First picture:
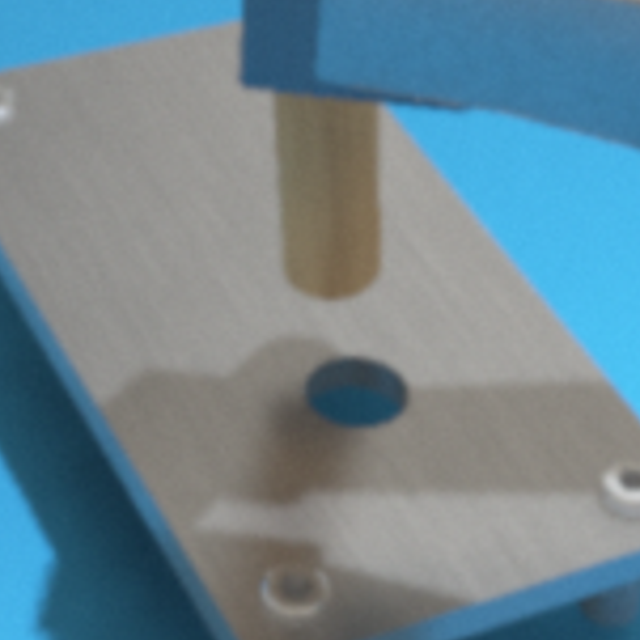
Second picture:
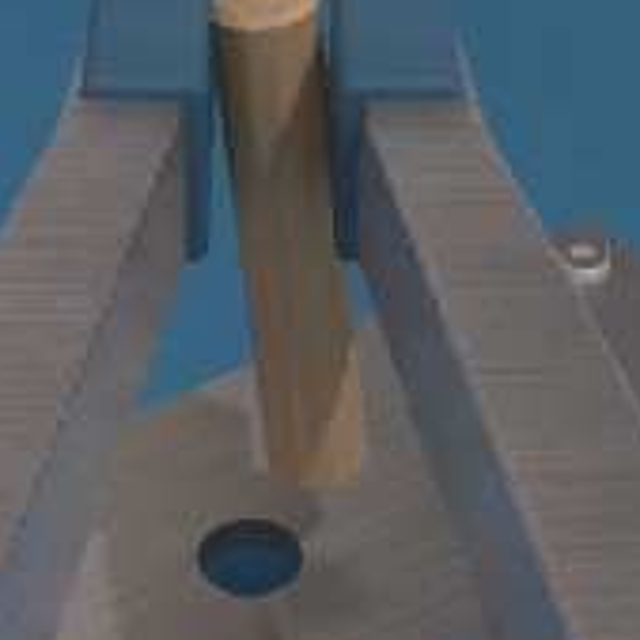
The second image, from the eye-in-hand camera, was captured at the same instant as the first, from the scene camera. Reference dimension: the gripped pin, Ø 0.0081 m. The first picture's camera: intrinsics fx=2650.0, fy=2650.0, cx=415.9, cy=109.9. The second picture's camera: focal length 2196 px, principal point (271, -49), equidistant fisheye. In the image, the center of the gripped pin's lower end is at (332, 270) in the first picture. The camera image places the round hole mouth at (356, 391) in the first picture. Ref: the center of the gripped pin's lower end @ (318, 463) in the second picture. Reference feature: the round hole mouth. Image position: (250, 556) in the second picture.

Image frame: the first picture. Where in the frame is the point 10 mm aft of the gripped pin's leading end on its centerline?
(328, 182)
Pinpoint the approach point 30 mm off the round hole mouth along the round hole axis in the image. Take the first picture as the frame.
(390, 98)
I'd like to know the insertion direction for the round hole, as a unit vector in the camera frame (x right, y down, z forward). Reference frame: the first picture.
[-0.10, 0.80, 0.59]
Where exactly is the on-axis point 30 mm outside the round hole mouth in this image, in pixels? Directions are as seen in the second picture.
(247, 283)
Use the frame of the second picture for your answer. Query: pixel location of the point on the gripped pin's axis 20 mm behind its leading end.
(293, 263)
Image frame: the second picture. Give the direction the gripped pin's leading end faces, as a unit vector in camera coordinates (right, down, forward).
[0.10, 0.89, 0.44]
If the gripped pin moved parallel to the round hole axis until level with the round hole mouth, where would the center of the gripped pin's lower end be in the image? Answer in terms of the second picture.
(316, 528)
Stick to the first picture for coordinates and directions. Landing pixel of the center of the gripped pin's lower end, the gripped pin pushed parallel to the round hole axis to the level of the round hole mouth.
(325, 342)
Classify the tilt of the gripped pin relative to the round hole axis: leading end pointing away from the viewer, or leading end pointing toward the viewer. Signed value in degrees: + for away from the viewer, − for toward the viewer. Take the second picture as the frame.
-5
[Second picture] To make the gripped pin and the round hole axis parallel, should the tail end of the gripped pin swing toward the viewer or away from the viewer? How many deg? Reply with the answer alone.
5° toward
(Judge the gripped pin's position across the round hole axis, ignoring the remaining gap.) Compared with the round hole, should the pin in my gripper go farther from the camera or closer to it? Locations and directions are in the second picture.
It should go closer to the camera.
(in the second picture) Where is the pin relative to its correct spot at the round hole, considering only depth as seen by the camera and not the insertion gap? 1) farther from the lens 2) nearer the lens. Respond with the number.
1
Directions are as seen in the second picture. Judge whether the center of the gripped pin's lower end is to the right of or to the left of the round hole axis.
right
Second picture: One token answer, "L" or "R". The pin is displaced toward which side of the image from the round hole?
R
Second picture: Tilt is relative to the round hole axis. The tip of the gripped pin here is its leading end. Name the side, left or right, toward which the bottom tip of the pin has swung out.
right
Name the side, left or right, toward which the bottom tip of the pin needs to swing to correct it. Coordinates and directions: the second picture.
left
